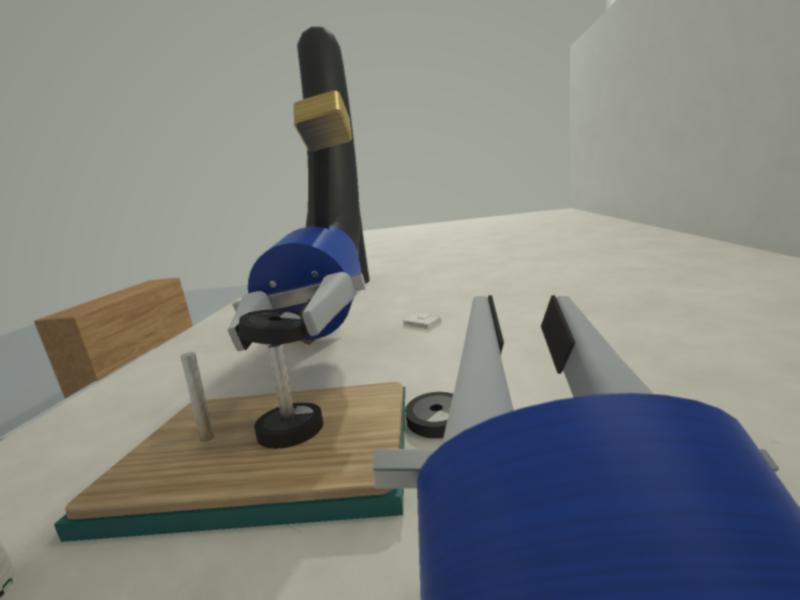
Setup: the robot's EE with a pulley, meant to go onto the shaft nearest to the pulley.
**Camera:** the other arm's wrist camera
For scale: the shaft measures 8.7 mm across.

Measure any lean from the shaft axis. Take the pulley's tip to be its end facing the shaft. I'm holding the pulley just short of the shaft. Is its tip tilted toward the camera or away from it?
Away from the camera.
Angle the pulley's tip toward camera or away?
toward
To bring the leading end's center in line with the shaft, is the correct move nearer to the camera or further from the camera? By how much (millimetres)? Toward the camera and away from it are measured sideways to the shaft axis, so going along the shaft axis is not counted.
Hard to tell from this view: somewhere between 9.0 mm nearer and 2.0 mm further. A closer look or another angle would help.
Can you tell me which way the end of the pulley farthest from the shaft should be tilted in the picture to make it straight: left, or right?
Left
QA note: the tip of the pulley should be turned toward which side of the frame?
Right
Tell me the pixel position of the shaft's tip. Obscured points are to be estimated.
(275, 345)
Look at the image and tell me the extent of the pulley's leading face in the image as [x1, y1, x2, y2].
[239, 322, 309, 344]
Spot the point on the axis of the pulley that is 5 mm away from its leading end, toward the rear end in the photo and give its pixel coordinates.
(275, 325)
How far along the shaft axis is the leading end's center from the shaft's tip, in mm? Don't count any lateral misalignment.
6.7 mm
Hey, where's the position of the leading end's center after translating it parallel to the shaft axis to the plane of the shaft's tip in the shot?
(277, 342)
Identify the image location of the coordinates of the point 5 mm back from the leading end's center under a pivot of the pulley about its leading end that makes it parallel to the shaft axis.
(273, 325)
